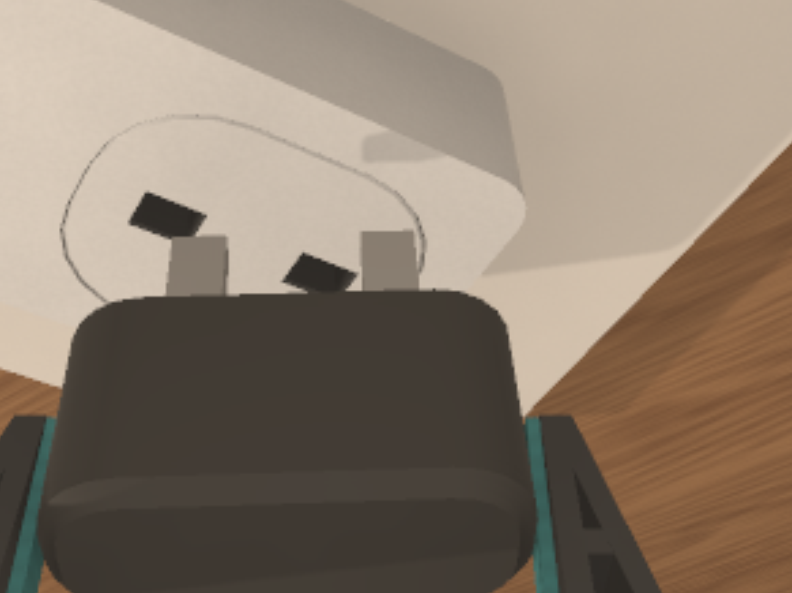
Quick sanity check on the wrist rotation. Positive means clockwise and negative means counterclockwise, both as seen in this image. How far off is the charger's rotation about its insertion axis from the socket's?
-30°

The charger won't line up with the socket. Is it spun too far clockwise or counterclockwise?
It's spun 30° too far counterclockwise.

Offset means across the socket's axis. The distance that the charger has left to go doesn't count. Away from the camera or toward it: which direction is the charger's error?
Toward the camera.

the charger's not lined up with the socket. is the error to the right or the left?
to the right

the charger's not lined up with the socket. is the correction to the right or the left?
to the left
